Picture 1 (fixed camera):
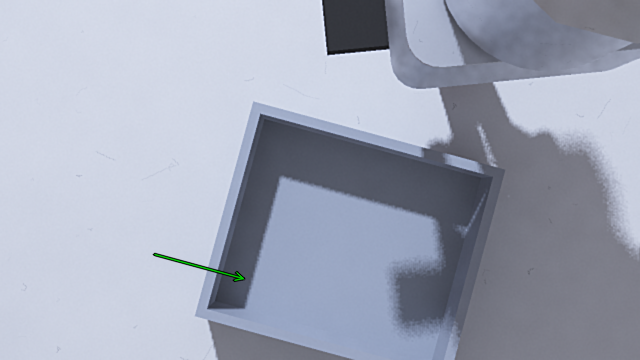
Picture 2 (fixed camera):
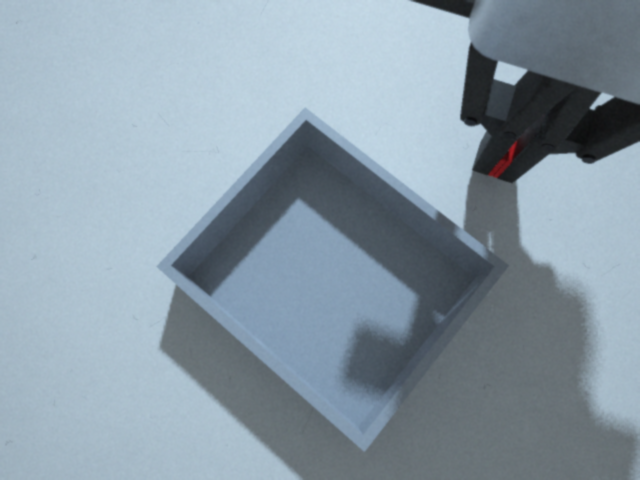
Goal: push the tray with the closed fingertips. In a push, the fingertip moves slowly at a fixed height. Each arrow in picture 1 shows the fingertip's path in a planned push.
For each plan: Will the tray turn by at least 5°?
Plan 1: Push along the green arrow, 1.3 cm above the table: Yes
